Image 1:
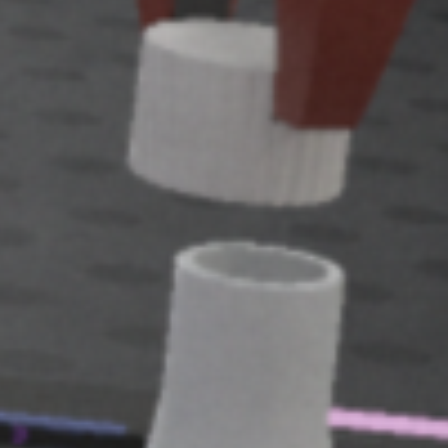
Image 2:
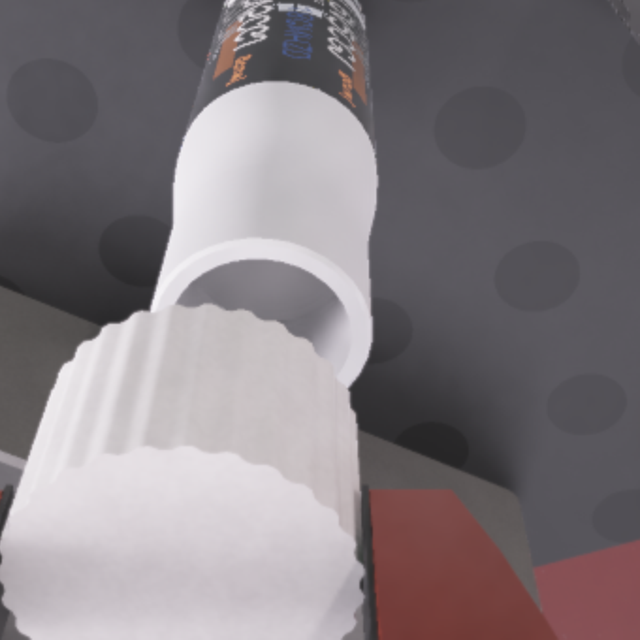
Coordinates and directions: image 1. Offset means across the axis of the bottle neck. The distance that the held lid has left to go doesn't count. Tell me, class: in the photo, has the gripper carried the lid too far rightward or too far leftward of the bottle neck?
It has carried it too far leftward.
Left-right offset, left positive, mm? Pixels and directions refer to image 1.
5.1 mm
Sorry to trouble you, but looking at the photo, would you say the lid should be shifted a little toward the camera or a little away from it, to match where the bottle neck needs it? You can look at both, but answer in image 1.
toward
